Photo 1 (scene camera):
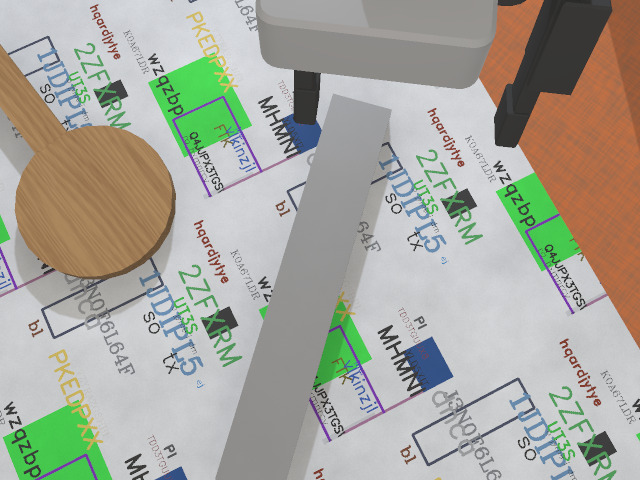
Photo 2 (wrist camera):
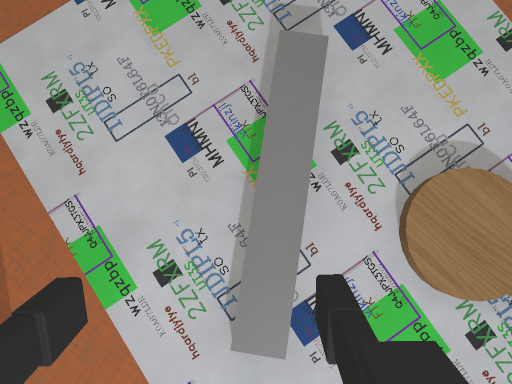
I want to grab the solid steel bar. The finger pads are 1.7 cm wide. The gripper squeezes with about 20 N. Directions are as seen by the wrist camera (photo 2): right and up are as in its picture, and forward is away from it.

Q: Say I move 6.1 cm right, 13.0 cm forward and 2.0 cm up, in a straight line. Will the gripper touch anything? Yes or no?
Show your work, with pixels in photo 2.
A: Path of the gripper's tip: [199, 299] to [307, 219]
Height above the table: 15.9 cm to 3.2 cm
Nothing is in the way.
Answer: No
